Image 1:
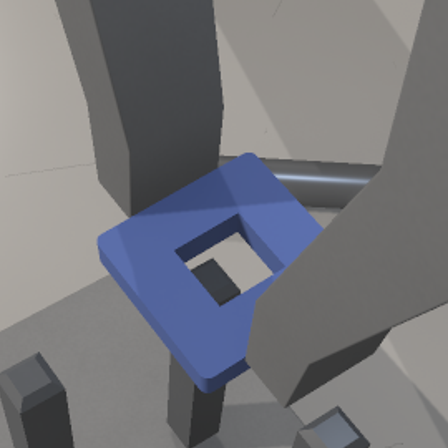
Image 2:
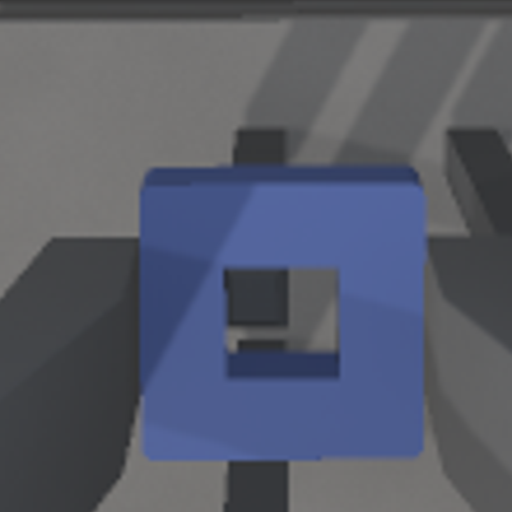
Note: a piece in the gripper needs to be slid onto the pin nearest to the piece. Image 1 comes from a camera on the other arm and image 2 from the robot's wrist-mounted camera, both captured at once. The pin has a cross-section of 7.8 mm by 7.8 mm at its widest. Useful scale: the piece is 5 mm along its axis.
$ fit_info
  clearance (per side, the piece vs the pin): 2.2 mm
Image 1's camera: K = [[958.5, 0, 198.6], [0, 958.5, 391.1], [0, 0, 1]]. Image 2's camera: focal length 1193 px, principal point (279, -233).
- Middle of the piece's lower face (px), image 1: (228, 276)
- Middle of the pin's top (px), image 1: (207, 279)
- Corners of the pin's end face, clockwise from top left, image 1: (186, 275), (211, 262), (229, 283), (204, 297)
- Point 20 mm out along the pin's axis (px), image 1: (216, 197)
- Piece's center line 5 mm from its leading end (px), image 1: (229, 259)
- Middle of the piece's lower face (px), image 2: (281, 298)
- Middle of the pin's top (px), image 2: (253, 299)
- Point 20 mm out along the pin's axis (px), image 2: (249, 390)
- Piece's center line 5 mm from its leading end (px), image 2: (282, 322)
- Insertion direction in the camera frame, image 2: [0.00, 0.01, 1.00]
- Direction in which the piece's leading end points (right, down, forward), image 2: [-0.01, -0.06, 1.00]
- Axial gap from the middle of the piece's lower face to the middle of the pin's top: 3.3 mm
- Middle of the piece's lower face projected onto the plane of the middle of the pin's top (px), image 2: (281, 285)
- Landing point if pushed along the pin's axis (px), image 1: (227, 288)

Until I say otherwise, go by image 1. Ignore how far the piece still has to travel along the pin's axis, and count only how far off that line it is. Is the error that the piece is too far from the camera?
No

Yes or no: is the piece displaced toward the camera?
Yes

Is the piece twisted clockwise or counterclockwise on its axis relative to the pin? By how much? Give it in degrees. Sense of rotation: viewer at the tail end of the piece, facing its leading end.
0°

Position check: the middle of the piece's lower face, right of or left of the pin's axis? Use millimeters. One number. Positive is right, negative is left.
3.2

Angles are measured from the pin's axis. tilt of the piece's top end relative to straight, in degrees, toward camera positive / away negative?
+3°

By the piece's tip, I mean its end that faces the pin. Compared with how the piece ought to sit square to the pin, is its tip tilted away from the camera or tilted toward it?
Away from the camera

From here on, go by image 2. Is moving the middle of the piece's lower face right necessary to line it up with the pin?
No

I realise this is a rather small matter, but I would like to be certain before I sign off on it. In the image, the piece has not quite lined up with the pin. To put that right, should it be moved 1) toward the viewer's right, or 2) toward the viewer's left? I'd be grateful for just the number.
2
